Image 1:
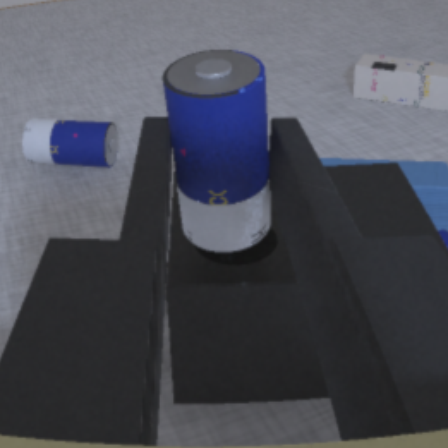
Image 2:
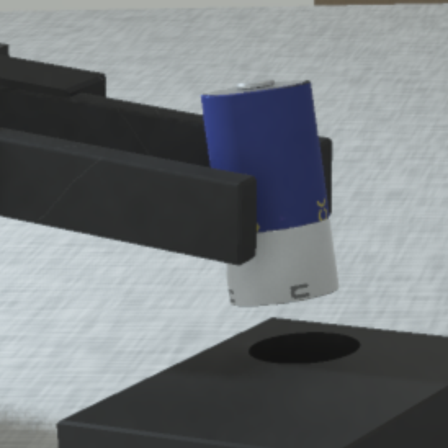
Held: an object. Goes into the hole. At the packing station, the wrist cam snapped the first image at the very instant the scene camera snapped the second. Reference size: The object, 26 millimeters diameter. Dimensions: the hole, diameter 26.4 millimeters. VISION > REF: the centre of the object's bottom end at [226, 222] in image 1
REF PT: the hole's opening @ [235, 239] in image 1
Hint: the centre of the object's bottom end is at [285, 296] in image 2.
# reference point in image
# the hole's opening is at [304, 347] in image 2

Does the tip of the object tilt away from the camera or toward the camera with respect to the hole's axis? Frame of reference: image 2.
toward
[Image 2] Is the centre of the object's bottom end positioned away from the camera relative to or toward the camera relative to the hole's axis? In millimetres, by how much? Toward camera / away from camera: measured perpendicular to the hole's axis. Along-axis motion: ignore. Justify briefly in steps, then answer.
Image 2: tip at [285, 296], hole at [304, 347]
Image 1: tip at [226, 222], hole at [235, 239]
Let g be the gap along the axis, d the offset away from image 2's camera, and s the offset to the right in image 2
s ≈ -3.9 mm
In image 2 it looks 12.4 mm out along the axis: 0.96 g + 0.28 d = 12.4
In image 1 it looks -2.7 mm across the axis (right is positive): -0.81 d - 0.58 s = -2.7
Solving: g = 11.1 mm, d = 6.1 mm
=> 6.1 mm away
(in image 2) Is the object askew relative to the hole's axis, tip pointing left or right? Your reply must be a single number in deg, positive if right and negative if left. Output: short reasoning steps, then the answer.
Tip at [285, 296]
50 mm back along its center line: [255, 87]
If it were straight, that would be at [273, 89]
The difference has a component of 17.7 px left
At about 4.32 px/mm, that's 17.7 / 4.32 = 4.1 mm
Its top leans asin(4.1 / 50) = 5° that way, so its tip points right
=> 5
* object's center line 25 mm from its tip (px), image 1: [220, 152]
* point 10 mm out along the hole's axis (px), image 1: [235, 212]
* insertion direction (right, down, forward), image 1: [0.06, 0.92, 0.38]
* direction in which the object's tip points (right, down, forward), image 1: [0.13, 0.86, 0.50]
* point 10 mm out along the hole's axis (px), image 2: [302, 306]
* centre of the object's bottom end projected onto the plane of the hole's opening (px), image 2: [287, 341]
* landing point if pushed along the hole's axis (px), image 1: [226, 252]
